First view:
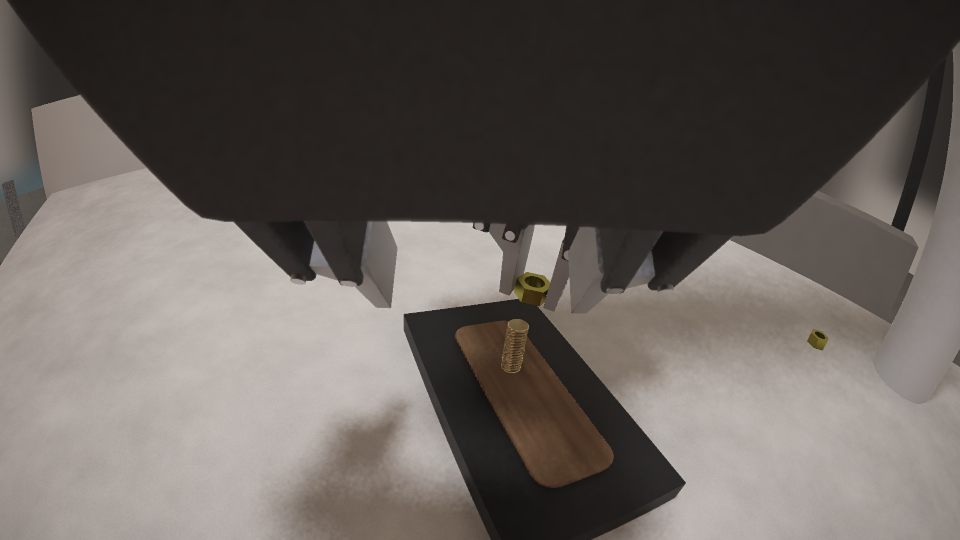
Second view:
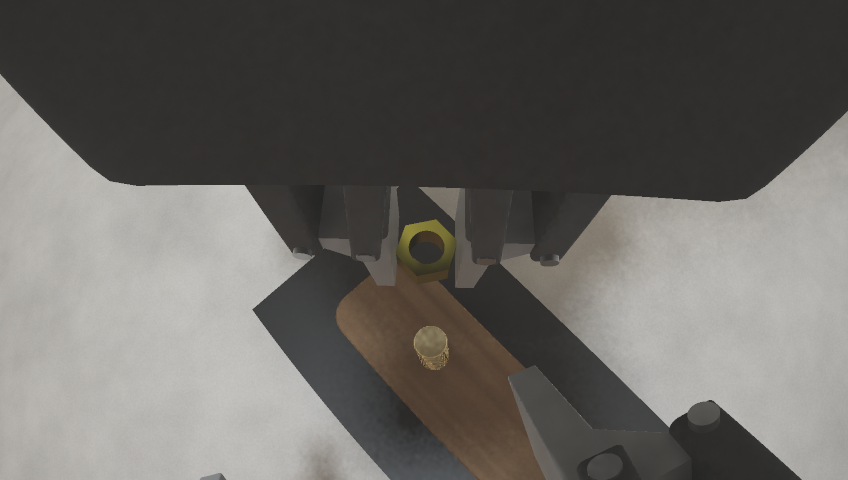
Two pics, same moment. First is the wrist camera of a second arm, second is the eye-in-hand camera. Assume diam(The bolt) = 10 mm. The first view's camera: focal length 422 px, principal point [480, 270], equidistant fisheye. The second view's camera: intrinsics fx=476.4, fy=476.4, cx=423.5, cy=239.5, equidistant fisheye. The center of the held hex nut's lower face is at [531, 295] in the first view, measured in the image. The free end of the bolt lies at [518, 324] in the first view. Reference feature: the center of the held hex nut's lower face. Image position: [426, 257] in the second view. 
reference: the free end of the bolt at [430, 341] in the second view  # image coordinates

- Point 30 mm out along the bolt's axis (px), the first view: [528, 266]
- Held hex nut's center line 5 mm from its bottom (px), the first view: [533, 287]
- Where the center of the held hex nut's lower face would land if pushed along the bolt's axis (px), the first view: [530, 297]
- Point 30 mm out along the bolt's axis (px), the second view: [423, 315]
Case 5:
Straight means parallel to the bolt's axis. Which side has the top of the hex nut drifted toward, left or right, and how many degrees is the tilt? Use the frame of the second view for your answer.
Right, 4°
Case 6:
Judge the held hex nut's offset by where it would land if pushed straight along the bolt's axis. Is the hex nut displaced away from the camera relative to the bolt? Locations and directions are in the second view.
Yes
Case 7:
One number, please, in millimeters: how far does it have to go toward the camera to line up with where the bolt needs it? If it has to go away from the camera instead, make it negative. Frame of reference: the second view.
+25.7 mm
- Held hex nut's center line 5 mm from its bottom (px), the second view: [426, 251]
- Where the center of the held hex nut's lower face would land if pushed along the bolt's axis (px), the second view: [426, 258]
